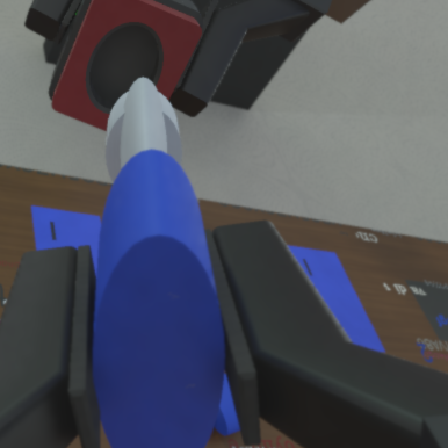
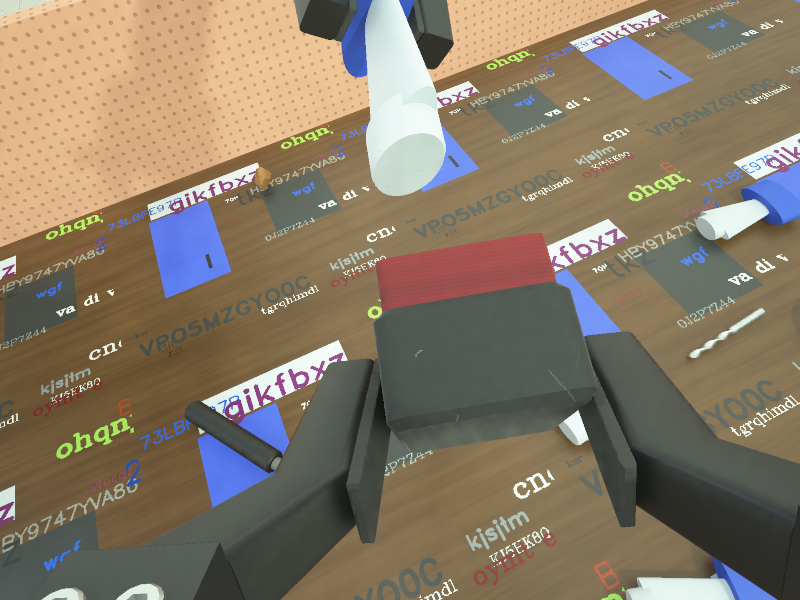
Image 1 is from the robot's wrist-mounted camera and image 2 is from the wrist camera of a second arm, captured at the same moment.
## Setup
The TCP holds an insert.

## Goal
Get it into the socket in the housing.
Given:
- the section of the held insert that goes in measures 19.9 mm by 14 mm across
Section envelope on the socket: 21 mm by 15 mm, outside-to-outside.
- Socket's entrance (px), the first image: (124, 69)
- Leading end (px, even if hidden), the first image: (142, 132)
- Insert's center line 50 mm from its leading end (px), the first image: (152, 297)
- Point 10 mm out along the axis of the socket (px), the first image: (125, 82)
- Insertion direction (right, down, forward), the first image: [0.07, -0.46, 0.89]
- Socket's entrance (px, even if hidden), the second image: (458, 286)
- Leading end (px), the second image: (408, 166)
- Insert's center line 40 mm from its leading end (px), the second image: (381, 27)
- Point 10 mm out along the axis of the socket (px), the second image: (447, 235)
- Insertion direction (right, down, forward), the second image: [0.15, 0.92, -0.36]
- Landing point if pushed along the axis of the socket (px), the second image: (432, 297)
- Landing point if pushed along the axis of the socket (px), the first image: (136, 89)
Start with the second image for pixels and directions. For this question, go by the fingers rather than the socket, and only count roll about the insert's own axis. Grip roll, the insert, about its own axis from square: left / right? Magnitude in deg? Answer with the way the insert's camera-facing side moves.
Left, 7°
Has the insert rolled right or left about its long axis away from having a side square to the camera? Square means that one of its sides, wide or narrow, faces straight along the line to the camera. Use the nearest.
Right
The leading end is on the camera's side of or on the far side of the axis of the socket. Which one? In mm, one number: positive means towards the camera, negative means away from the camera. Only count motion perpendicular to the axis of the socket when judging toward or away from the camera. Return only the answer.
-3
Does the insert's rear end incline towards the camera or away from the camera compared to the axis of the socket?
Away
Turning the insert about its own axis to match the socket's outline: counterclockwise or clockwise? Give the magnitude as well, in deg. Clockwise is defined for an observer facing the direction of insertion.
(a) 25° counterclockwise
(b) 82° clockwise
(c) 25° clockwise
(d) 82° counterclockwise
c
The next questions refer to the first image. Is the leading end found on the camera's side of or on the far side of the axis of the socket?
Far side
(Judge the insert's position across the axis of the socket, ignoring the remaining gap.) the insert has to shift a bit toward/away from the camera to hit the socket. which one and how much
toward, 5 mm
